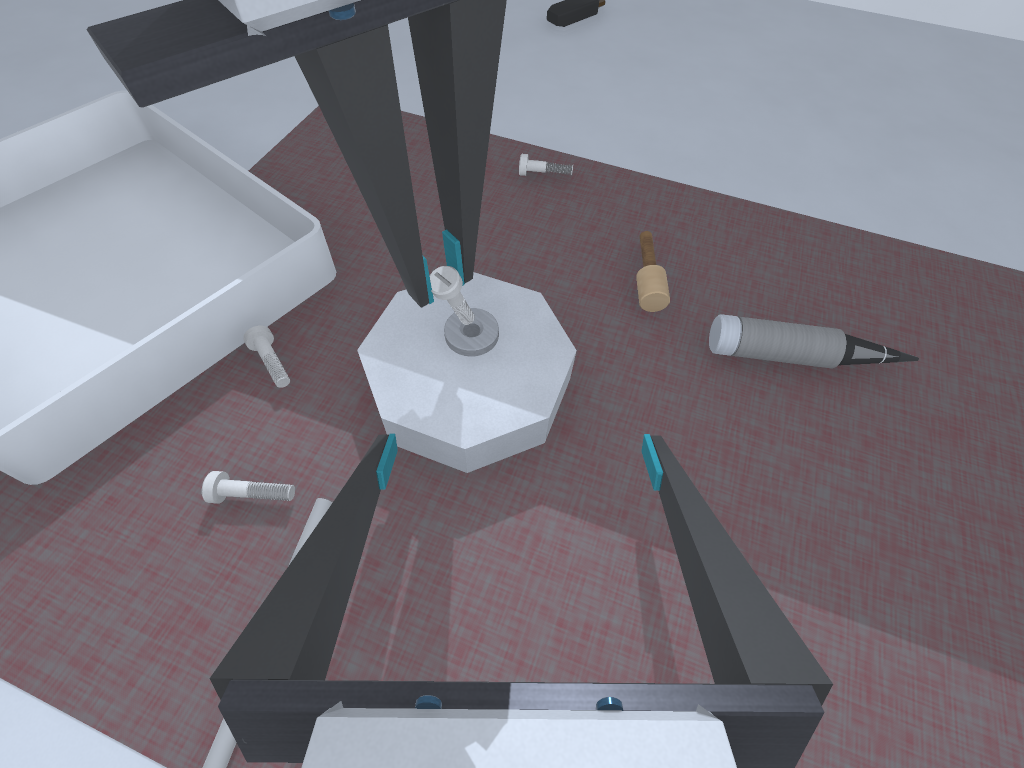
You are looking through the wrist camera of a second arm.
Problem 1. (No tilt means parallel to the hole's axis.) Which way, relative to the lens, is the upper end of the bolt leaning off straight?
Toward the lens
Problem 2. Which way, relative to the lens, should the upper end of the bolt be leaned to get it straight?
Away from the lens
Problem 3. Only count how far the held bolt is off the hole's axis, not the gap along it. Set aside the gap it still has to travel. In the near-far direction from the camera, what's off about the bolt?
It's too far from the camera.
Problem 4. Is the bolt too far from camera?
Yes
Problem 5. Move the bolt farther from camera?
No
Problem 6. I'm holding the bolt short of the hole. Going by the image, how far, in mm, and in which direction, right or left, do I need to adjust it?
1 mm, right
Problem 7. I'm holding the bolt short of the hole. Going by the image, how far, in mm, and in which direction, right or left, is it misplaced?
1 mm, left
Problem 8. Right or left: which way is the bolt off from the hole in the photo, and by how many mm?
Left, 1 mm
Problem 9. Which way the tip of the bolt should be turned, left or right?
It should be turned to the left.
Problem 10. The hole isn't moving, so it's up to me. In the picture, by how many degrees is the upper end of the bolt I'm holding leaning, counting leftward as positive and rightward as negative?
15°
